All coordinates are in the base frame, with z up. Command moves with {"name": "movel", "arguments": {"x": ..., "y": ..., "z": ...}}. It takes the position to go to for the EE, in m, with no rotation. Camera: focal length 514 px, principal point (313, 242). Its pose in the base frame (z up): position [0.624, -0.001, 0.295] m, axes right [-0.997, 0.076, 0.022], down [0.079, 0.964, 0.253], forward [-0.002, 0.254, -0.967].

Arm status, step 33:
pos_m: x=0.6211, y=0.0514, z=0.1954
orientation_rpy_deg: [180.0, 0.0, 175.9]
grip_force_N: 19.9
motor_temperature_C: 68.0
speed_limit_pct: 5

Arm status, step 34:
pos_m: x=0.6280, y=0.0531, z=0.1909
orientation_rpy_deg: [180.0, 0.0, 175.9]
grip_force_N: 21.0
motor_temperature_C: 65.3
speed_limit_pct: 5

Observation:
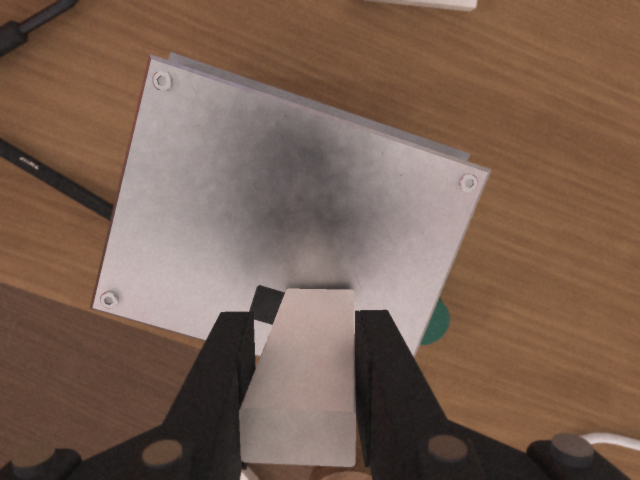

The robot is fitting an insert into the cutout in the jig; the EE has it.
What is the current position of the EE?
x=0.6280, y=0.0531, z=0.1909

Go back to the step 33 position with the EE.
{"name": "movel", "arguments": {"x": 0.6211, "y": 0.0514, "z": 0.1954}}
